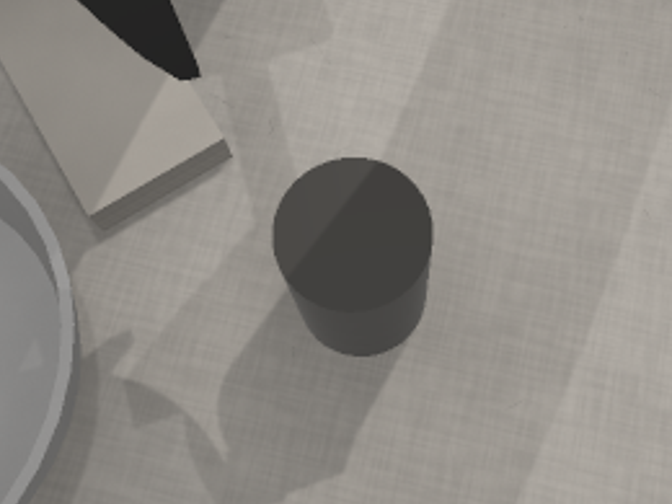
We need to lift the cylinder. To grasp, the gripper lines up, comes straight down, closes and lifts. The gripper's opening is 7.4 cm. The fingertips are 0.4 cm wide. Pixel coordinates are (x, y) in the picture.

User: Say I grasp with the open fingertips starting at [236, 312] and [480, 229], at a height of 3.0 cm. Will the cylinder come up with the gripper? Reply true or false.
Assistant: true
